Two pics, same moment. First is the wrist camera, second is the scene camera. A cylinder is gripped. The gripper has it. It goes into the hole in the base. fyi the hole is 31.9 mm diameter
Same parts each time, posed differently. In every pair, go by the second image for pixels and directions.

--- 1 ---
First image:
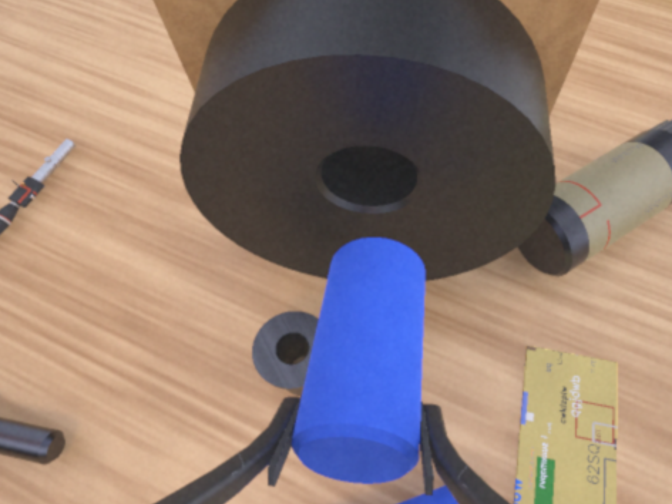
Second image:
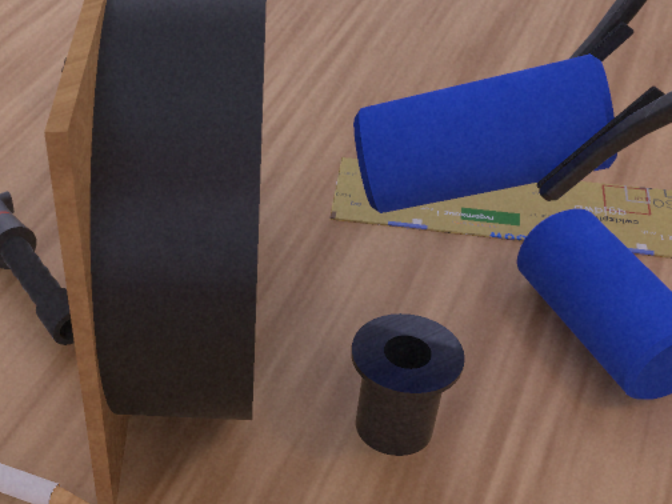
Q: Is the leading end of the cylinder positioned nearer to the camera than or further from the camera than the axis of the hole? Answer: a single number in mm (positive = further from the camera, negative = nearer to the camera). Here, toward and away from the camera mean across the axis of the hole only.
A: 7.1
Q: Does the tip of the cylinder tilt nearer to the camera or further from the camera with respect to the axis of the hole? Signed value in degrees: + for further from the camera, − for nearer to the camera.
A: 12
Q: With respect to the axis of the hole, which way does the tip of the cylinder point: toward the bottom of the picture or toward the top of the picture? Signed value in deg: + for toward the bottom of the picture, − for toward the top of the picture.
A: 13

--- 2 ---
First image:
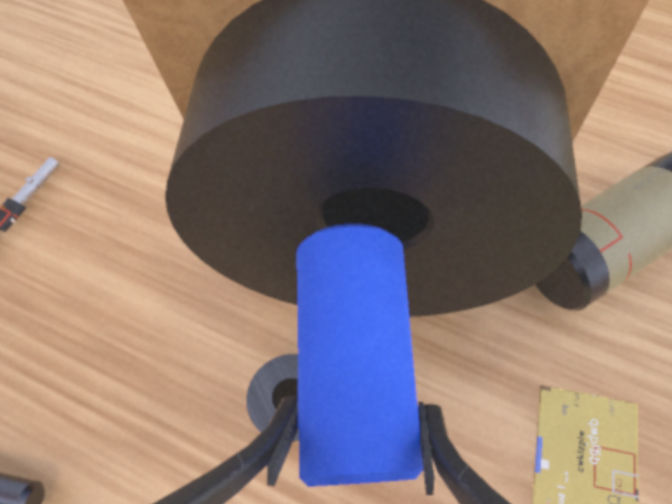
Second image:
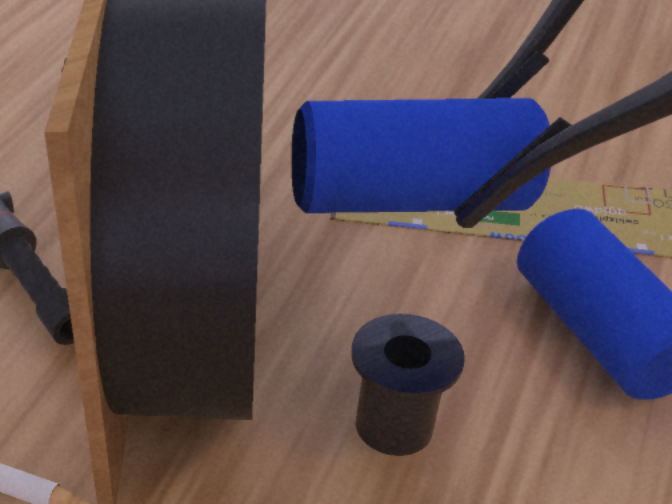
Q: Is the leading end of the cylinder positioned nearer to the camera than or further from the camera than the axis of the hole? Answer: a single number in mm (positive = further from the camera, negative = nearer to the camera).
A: -7.2
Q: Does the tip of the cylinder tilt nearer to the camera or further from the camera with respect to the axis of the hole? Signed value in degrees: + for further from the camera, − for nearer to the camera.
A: -7
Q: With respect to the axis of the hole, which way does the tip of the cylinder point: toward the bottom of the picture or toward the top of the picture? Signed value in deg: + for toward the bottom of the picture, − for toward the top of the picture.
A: 2

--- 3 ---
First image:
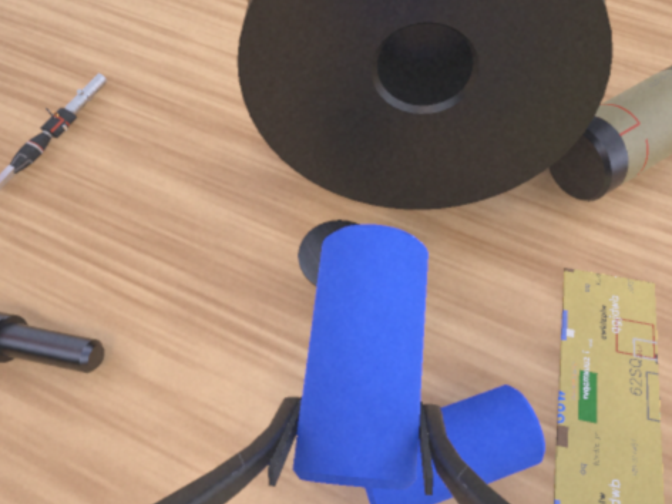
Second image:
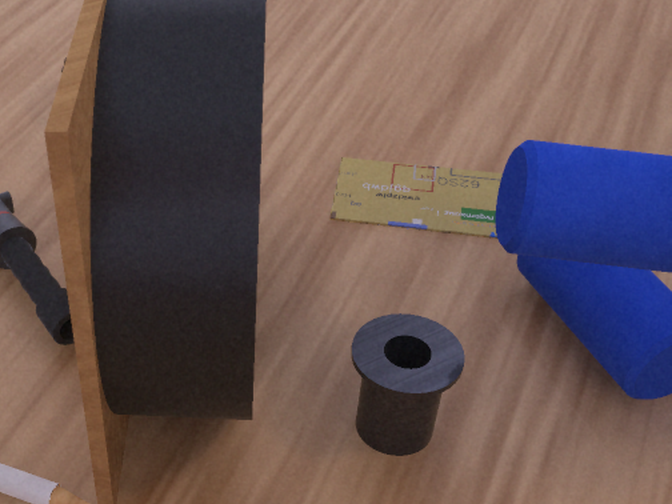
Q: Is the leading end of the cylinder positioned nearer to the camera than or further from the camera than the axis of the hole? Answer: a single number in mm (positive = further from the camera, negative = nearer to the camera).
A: -8.2
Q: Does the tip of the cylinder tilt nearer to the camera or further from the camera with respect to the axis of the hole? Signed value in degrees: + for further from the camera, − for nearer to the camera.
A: -2
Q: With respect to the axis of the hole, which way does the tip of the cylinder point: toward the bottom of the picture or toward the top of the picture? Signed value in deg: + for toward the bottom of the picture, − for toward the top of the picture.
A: -6
